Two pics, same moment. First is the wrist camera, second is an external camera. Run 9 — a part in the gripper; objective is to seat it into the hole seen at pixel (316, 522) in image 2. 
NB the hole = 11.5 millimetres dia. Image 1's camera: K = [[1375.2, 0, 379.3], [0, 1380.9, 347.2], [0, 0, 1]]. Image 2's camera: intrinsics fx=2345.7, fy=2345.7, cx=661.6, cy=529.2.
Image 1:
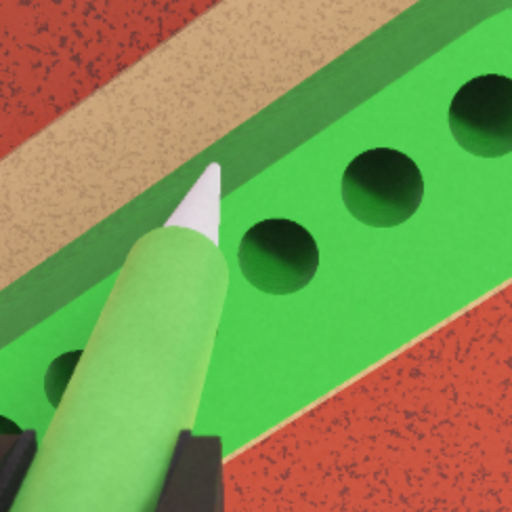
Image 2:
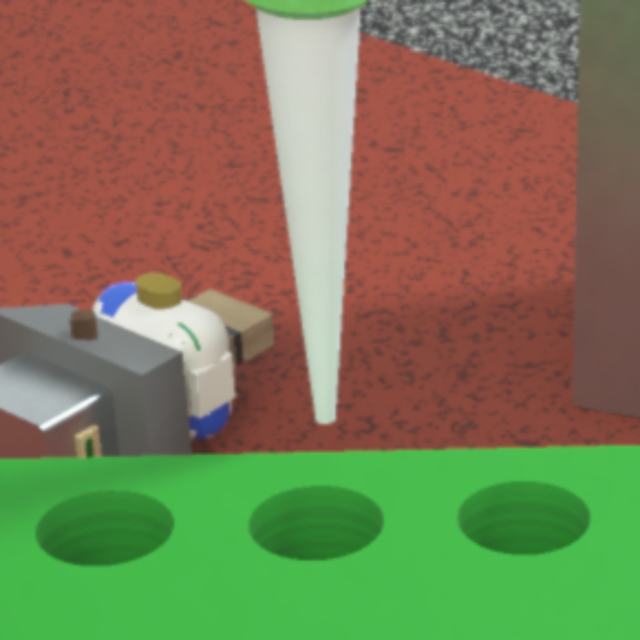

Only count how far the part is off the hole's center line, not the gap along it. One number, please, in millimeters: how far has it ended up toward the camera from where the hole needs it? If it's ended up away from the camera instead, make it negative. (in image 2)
-15.3 mm
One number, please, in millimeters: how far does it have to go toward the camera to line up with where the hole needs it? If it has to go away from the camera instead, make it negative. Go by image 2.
+15.3 mm
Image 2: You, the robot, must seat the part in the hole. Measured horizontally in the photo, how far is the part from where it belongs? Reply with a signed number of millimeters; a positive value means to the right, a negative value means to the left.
+1.3 mm
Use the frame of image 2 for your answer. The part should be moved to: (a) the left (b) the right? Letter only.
a
